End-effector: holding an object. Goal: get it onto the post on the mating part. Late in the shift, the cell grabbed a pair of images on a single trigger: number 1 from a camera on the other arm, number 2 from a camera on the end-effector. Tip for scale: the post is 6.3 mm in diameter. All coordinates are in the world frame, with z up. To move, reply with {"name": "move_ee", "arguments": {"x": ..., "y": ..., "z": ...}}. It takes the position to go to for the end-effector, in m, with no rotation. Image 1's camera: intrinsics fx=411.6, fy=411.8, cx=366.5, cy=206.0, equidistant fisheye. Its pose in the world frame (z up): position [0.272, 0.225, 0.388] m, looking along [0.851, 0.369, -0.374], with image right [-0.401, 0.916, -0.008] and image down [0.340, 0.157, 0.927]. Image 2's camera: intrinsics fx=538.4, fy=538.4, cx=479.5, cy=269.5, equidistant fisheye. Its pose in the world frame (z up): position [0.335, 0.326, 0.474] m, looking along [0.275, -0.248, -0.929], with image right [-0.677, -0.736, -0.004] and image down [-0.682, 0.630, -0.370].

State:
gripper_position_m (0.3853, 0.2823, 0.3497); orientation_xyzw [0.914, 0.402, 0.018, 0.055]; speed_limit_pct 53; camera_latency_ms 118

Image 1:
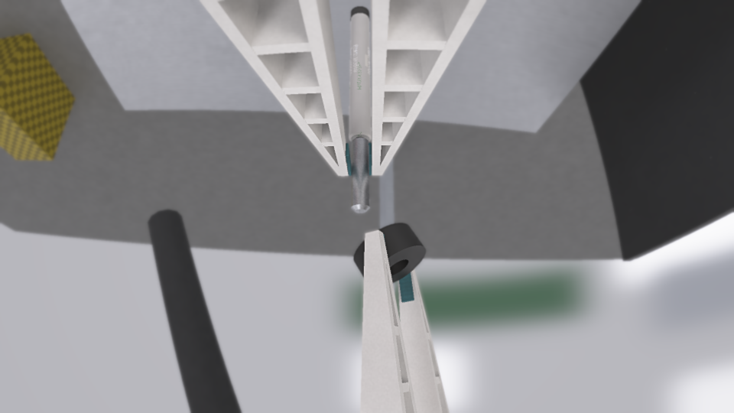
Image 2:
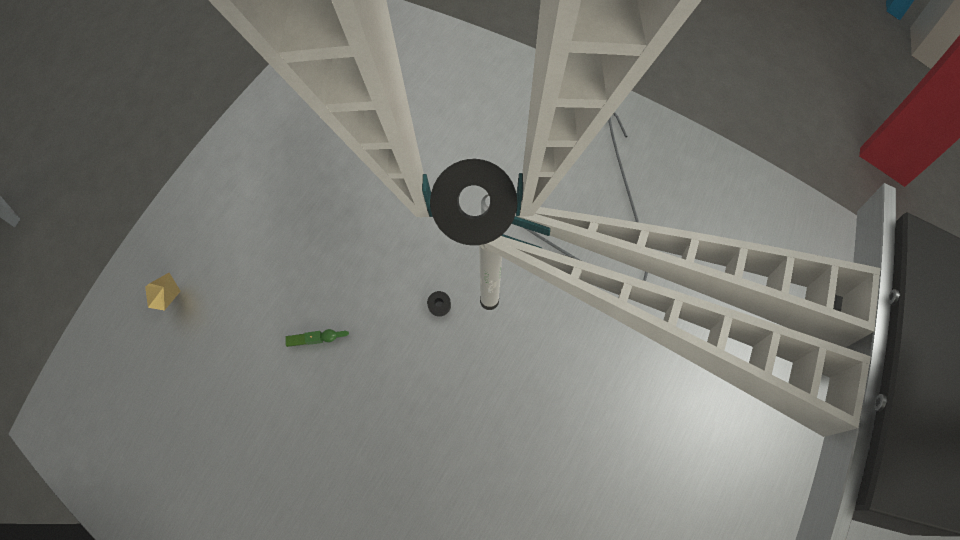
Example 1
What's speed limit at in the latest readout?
53%
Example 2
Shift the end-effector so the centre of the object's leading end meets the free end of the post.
{"name": "move_ee", "arguments": {"x": 0.3862, "y": 0.2749, "z": 0.3391}}
